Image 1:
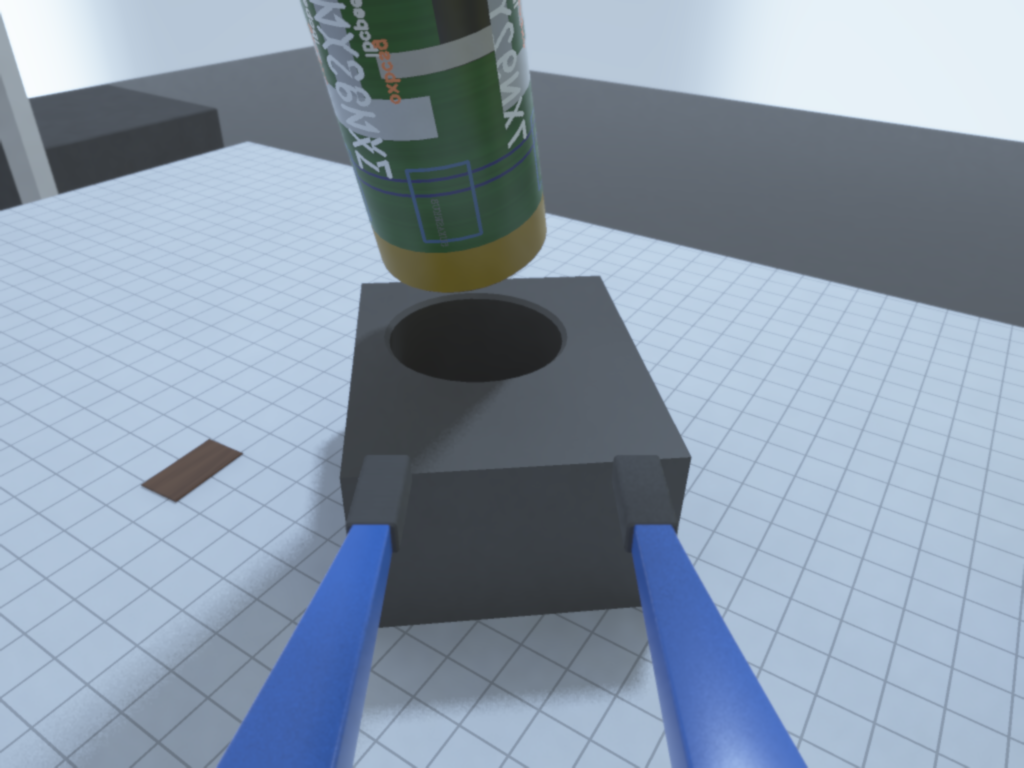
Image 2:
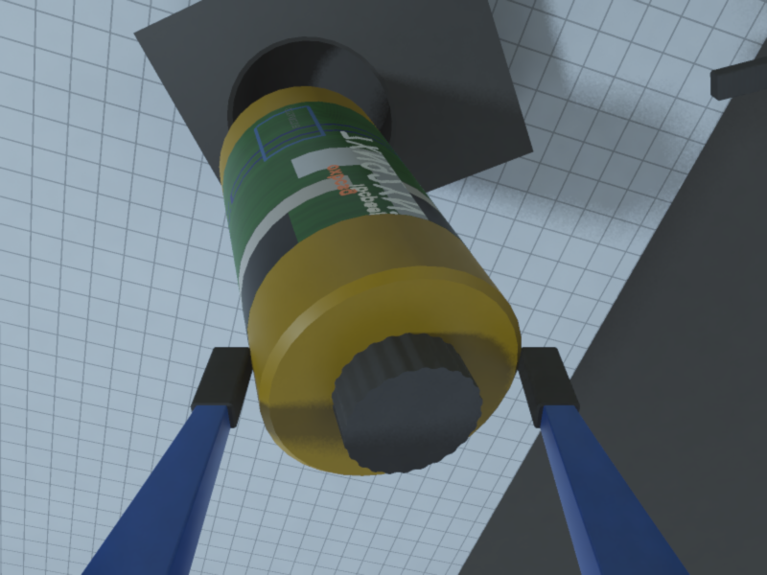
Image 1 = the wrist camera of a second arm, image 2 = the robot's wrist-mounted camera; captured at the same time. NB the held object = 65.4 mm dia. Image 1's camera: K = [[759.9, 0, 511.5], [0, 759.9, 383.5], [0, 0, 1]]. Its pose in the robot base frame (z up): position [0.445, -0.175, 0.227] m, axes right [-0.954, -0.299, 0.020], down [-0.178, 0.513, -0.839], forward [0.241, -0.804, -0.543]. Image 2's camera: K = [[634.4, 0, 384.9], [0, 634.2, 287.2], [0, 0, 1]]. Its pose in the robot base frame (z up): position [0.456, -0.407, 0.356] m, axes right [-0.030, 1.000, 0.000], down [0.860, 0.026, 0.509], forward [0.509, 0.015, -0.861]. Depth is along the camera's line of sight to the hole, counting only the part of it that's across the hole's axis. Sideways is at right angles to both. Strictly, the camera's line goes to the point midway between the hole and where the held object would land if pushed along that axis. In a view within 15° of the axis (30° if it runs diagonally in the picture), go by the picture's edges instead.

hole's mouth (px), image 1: (476, 333)
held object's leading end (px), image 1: (464, 241)
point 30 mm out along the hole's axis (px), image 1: (475, 266)
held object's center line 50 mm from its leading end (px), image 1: (439, 123)
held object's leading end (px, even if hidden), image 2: (302, 166)
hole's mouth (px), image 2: (312, 126)
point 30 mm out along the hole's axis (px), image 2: (304, 147)
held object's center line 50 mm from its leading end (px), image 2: (328, 225)
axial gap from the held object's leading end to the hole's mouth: 40.3 mm
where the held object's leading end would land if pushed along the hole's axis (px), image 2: (312, 136)
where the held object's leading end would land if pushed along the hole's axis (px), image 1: (465, 331)
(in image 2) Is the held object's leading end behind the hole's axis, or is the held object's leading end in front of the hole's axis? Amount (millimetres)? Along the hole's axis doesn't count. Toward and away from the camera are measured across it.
behind, 4.3 mm
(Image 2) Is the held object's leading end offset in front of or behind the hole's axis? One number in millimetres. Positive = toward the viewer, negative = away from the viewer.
-4.3
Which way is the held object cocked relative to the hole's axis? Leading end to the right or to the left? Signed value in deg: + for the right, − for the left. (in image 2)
-16.5
